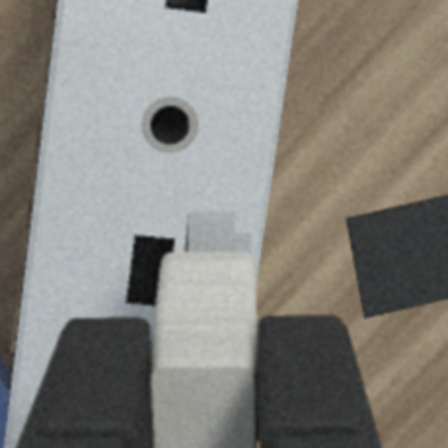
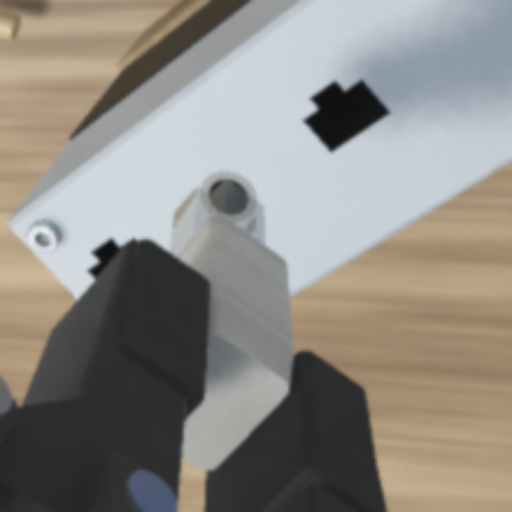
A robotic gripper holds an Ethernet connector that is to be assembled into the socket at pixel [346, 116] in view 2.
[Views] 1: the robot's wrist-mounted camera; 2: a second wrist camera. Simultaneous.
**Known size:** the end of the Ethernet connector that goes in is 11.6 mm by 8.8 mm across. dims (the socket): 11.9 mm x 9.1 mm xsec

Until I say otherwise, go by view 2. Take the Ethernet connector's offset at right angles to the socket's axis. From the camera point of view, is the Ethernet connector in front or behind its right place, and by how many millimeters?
Behind, 8 mm
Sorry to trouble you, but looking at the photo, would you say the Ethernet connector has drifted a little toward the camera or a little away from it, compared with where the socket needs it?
away
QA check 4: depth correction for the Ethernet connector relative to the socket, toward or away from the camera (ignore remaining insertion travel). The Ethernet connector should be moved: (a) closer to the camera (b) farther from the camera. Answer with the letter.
a
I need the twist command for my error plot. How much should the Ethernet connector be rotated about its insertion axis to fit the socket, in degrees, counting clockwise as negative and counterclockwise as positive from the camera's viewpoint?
-10°
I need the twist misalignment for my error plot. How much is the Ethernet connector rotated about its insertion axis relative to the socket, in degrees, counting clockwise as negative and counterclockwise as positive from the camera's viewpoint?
10°
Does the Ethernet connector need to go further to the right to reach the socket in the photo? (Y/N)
Y
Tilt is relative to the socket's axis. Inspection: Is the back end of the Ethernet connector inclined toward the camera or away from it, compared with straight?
The back end is inclined 8° toward the camera.
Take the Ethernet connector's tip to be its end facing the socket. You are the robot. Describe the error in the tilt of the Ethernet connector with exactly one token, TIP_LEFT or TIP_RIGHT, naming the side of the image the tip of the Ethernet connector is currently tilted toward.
TIP_LEFT
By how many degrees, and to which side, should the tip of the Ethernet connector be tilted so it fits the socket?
11° to the right
